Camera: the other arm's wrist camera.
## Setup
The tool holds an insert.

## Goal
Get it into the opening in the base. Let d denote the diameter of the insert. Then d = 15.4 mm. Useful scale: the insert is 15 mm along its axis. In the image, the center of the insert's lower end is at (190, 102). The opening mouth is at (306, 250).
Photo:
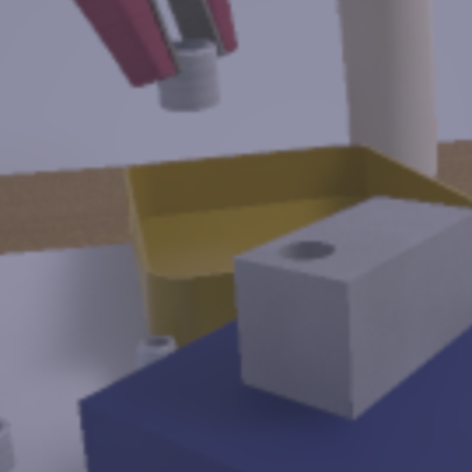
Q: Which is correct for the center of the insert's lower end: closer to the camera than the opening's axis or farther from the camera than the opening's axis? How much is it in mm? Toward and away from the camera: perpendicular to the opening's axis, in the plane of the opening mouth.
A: Can't tell exactly from this view: probably between 2.0 mm farther and 15.0 mm farther. I'd look again from closer, or from another side.
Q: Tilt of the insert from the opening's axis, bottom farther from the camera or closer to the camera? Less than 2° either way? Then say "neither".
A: Farther
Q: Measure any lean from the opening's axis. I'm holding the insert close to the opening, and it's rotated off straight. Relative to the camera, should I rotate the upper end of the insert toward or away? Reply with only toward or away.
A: away
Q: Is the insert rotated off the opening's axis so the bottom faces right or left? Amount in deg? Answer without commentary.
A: 0°
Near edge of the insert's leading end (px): (189, 112)
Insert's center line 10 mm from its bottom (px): (186, 64)
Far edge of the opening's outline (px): (304, 241)
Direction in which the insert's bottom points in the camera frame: [0.03, 0.90, 0.43]
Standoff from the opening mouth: 40.1 mm
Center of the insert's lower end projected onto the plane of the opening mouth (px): (202, 250)
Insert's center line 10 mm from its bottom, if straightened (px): (186, 63)
